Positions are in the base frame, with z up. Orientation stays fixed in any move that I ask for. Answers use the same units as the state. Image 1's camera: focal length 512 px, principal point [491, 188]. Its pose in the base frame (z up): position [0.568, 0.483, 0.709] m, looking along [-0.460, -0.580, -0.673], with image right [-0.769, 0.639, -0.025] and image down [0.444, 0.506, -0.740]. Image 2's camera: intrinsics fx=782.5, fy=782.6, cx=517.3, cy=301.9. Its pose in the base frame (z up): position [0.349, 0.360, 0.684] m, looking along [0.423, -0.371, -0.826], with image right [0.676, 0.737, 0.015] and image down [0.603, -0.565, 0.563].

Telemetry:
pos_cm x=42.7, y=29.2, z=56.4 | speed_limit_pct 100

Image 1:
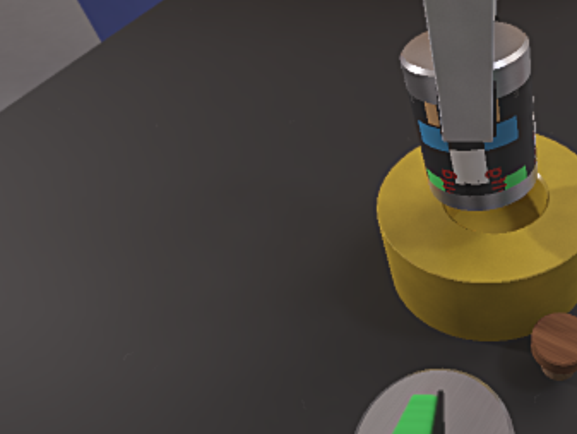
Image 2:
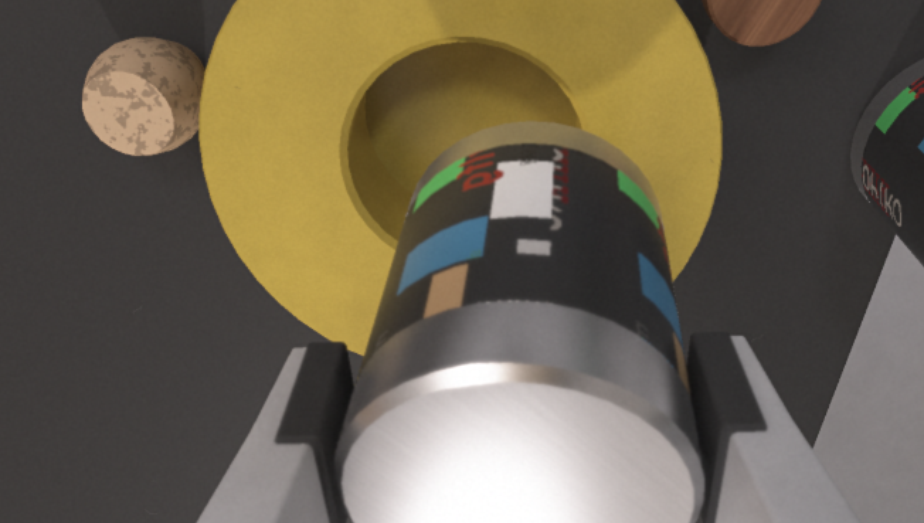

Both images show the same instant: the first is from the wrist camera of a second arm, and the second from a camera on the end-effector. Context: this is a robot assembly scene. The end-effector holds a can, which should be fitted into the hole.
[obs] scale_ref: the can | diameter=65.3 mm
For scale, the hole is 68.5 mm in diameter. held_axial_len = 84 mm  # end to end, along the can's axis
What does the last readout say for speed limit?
100%
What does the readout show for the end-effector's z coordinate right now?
56.4
